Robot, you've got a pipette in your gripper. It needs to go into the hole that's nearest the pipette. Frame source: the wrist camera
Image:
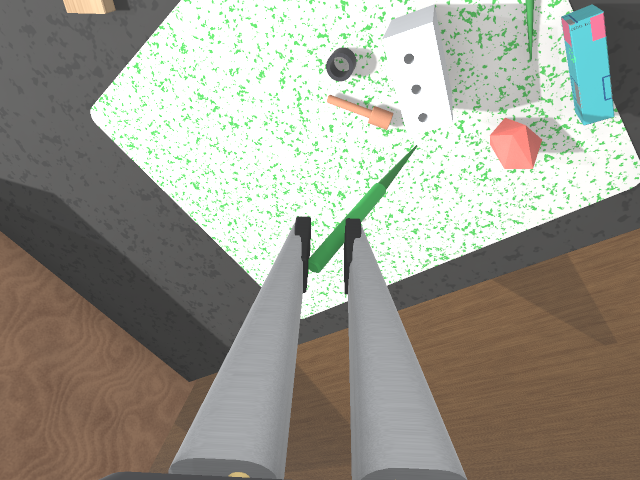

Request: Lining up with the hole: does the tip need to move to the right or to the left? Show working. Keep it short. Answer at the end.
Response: Tip at [416, 145], hole at [423, 117]
Gap along the axis ≈ 48.4 mm
Pushed straight in, it lands at [420, 117]
Its miss has a component of 3.0 px to the left
Scale that way ≈ 1.41 px/mm
Offset = 3.0 / 1.41 = 2.1 mm
So: right
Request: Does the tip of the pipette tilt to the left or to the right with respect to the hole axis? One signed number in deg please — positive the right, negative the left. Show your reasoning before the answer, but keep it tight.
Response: Tip at [416, 145]
50 mm back along its center line: [381, 186]
If it were straight, that would be at [411, 185]
The difference has a component of 30.3 px to the left
At about 1.83 px/mm, that's 30.3 / 1.83 = 16.6 mm
Its back end leans asin(16.6 / 50) = 19° that way, so its tip points to the right
So: +19
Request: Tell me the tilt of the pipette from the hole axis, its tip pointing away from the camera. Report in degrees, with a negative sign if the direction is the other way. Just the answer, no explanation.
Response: -5
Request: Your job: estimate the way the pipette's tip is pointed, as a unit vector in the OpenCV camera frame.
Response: [0.53, -0.60, 0.60]
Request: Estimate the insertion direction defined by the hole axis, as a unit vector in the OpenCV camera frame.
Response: [0.23, -0.60, 0.77]
